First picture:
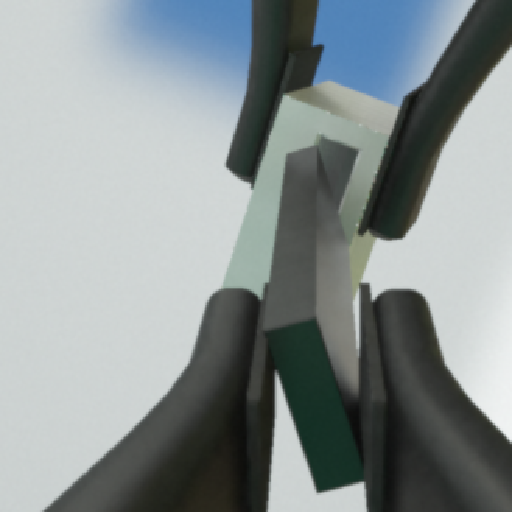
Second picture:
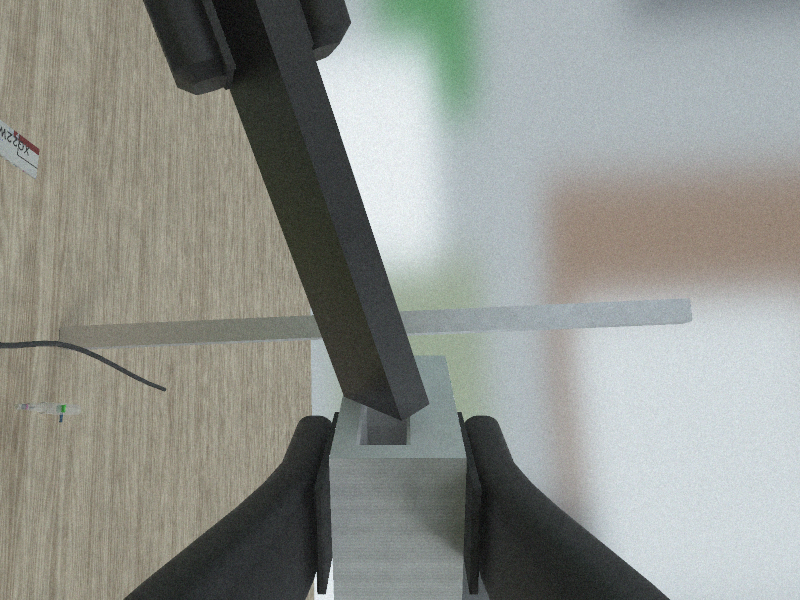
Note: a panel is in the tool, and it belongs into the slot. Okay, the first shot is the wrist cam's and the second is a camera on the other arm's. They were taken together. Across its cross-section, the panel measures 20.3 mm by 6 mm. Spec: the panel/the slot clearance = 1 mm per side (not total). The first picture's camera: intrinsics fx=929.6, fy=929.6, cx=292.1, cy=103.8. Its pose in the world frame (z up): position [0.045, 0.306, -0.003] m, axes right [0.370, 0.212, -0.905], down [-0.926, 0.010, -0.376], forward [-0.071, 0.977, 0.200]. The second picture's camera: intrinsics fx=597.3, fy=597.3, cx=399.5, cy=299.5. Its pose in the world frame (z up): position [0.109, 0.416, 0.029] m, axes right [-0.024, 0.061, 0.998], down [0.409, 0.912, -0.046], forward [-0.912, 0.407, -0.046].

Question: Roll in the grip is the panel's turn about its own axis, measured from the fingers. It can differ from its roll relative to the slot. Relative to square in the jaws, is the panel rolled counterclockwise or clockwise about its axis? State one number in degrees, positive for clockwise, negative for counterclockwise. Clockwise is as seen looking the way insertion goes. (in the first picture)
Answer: -16.5
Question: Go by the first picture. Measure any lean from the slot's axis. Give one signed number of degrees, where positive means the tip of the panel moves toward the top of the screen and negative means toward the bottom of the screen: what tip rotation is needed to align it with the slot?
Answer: -5.0
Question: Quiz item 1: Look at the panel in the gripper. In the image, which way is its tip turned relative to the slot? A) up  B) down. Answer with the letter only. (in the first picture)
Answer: A
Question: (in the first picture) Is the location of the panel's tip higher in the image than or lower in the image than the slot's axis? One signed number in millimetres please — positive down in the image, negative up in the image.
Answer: -0.2
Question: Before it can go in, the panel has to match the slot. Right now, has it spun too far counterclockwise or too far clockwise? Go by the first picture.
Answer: counterclockwise
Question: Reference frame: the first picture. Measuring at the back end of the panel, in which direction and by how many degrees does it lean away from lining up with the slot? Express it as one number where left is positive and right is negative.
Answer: -16.8°
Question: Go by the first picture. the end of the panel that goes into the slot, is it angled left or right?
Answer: left
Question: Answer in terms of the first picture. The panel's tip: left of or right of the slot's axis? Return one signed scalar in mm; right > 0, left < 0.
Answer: 0.2
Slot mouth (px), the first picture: [320, 197]
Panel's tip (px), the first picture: [317, 199]
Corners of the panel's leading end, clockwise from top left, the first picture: [286, 153], [317, 144], [348, 244], [317, 253]
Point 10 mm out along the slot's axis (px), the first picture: [304, 209]
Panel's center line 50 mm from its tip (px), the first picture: [317, 312]
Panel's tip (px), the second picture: [384, 400]
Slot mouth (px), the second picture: [384, 412]
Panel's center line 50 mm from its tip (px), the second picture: [287, 126]
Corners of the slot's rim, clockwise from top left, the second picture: [366, 387], [406, 387], [407, 443], [359, 443]
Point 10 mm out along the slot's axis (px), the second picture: [384, 361]
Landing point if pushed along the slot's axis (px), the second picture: [384, 413]
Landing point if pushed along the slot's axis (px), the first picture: [321, 196]
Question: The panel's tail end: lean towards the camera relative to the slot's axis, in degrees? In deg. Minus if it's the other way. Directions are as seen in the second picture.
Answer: 0.1
